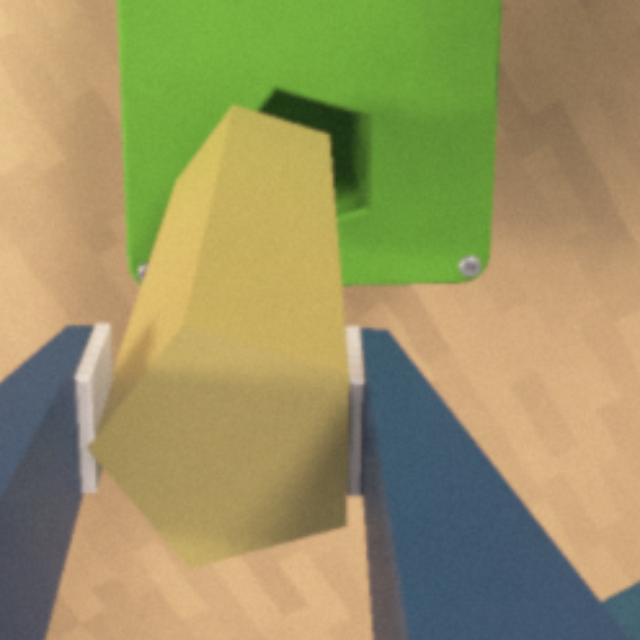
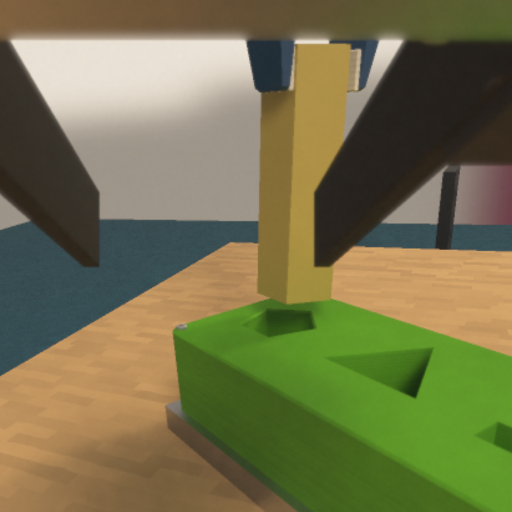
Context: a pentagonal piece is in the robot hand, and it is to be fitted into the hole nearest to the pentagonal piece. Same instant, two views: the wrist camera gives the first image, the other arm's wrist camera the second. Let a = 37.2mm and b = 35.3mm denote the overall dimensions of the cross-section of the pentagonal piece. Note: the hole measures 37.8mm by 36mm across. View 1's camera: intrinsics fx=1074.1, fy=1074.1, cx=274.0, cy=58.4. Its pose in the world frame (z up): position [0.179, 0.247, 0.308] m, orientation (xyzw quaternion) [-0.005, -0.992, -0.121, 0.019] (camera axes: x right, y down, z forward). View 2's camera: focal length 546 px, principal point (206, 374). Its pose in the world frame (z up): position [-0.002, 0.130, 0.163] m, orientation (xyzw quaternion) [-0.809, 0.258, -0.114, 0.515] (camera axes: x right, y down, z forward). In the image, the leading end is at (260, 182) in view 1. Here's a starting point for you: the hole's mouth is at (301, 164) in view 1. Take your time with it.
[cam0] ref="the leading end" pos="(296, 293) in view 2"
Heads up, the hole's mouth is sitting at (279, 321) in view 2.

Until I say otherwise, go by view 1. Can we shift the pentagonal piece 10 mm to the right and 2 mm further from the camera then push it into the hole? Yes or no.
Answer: No. Swing the pentagonal piece's tail end 4° to the right, pivoting on its leading end. Then make that move, and push it straight in.
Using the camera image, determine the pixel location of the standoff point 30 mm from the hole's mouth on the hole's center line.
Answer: (310, 211)
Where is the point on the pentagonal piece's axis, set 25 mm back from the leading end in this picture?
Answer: (255, 222)
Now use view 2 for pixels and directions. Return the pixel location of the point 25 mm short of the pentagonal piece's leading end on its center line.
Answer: (298, 243)
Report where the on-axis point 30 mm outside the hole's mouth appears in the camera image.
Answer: (278, 263)
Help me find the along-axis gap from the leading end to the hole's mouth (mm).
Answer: 12
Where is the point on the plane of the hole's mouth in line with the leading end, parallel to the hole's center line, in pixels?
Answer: (296, 316)
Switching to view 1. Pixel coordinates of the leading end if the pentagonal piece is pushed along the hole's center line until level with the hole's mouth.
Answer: (258, 163)
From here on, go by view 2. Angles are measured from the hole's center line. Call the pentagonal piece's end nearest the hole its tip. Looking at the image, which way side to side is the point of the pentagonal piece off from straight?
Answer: Left
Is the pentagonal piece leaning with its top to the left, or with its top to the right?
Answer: Top to the right
